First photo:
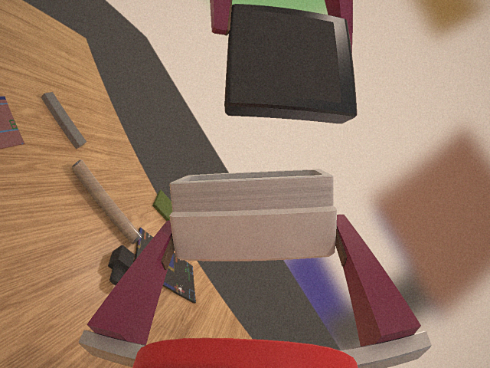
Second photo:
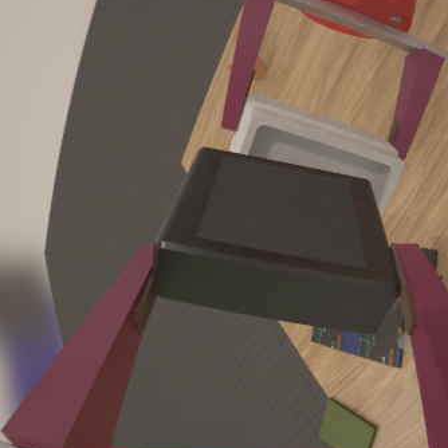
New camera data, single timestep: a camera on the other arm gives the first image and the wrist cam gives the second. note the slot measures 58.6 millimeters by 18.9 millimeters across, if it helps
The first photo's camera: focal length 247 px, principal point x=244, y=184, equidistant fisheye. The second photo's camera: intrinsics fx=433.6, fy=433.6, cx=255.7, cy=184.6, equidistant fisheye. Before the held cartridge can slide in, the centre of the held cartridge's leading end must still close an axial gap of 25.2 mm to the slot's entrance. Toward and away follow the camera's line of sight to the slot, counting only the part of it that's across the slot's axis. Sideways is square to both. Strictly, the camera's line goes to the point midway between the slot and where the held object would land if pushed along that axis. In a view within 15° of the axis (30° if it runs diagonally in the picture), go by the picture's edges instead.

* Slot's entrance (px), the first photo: x=251, y=175
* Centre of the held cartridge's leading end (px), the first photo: x=291, y=114
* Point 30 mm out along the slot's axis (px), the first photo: x=247, y=105
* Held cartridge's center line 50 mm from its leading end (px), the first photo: x=288, y=21
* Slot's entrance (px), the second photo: x=322, y=168
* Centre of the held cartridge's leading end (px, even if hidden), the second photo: x=281, y=184
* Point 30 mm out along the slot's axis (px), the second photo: x=338, y=199
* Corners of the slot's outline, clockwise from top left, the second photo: x=258, y=122, x=396, y=168, x=377, y=208, x=243, y=168
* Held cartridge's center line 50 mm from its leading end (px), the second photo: x=274, y=289
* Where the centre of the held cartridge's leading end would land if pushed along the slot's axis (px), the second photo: x=275, y=159
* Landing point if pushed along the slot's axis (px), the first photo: x=294, y=172

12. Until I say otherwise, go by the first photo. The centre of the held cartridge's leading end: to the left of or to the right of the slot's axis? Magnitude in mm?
Right, 18.6 mm

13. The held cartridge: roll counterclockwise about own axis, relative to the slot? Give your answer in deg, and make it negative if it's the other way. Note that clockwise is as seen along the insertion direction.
+8.2

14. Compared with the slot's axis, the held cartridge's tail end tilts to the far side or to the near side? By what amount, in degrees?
Far side, 8.7°

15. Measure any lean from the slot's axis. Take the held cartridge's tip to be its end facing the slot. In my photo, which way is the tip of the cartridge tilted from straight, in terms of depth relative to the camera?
Toward the camera

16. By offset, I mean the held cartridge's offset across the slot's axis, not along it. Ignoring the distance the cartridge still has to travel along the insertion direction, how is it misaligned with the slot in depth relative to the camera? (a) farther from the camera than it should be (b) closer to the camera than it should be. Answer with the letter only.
a

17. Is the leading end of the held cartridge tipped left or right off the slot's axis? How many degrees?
Left, 4.2°

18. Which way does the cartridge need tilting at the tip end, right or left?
Right

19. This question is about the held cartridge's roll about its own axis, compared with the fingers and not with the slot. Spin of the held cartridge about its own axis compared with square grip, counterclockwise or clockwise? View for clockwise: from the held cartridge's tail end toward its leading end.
Clockwise
